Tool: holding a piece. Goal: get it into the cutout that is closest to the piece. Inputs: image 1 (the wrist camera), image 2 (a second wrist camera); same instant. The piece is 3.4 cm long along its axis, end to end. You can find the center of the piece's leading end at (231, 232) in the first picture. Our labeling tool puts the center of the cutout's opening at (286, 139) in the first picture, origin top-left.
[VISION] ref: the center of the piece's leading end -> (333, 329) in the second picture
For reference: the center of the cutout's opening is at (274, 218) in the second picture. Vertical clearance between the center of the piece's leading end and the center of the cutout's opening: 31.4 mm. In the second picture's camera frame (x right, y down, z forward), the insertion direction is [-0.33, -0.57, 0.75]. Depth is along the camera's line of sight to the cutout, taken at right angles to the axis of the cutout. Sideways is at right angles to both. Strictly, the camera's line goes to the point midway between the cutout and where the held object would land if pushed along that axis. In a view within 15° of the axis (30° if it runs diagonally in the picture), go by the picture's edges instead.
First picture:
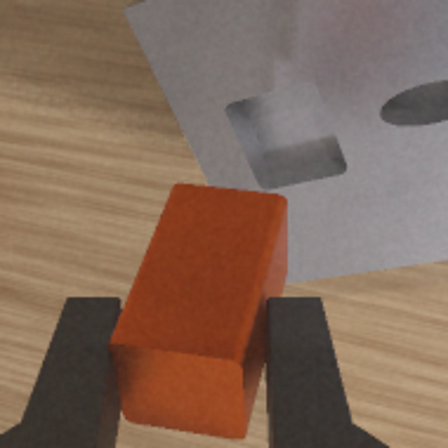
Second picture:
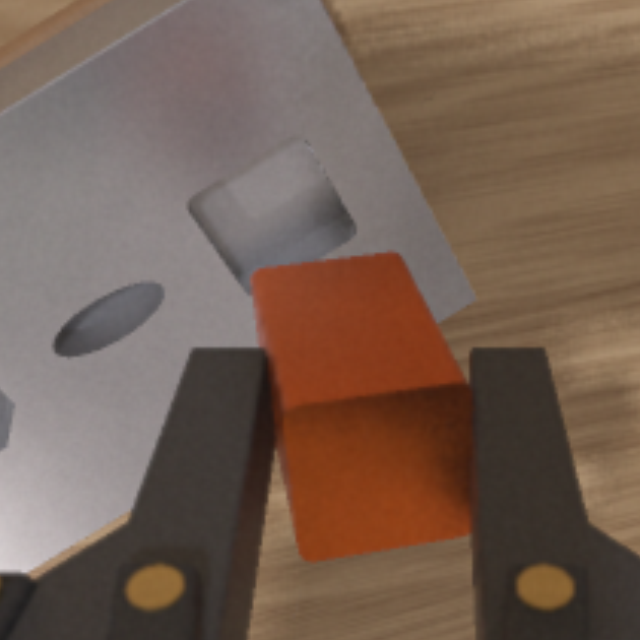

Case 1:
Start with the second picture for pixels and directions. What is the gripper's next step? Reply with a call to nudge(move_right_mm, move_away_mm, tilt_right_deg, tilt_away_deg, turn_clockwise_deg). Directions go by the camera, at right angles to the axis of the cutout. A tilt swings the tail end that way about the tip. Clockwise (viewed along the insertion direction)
nudge(0.1, 0.0, 4, 8, -24)
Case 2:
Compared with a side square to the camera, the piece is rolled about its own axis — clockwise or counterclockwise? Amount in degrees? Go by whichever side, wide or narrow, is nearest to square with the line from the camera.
clockwise, 13°
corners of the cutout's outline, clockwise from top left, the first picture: (222, 105), (314, 79), (349, 172), (261, 191)
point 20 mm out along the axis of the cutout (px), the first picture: (252, 195)
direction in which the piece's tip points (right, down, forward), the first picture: [0.22, -0.76, 0.61]
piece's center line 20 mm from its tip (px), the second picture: (360, 407)
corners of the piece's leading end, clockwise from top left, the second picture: (248, 269), (403, 250), (410, 385), (266, 405)
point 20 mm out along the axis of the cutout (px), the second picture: (310, 285)
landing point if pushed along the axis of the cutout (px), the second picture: (274, 218)
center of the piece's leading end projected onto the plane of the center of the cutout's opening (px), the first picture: (286, 139)
